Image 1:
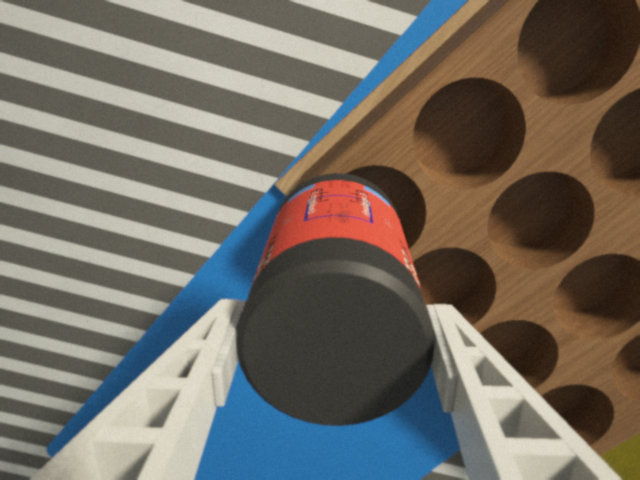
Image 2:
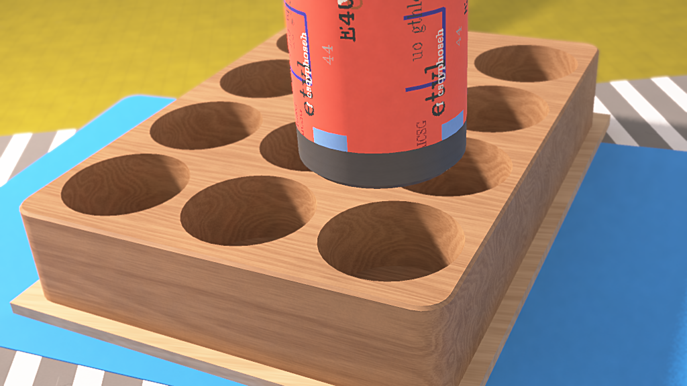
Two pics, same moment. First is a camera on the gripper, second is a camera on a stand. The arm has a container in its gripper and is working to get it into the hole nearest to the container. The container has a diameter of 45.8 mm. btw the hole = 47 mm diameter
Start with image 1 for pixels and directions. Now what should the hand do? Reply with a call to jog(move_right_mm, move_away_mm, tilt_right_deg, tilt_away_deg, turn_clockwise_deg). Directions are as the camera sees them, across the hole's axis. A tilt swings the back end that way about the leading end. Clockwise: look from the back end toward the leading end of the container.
jog(15.4, 9.6, 0, 0, 0)

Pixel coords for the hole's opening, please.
[374, 216]

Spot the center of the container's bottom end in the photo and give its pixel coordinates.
[337, 232]

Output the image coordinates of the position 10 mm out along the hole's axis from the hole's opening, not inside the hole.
[375, 223]

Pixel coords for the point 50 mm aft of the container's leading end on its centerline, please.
[335, 300]

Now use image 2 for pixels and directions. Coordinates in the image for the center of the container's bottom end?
[382, 151]

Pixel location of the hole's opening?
[390, 238]

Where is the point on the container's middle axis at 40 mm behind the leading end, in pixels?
[376, 10]

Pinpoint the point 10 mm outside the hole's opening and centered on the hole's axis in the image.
[389, 211]

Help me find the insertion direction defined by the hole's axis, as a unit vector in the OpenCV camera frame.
[0.06, 0.87, 0.50]

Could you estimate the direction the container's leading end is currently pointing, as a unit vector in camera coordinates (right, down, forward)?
[0.06, 0.87, 0.49]

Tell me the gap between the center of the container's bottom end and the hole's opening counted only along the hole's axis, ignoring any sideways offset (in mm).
40 mm

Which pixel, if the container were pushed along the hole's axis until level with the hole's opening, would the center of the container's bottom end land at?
[387, 271]

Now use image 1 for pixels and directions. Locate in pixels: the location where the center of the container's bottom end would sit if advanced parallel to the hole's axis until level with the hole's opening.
[338, 198]
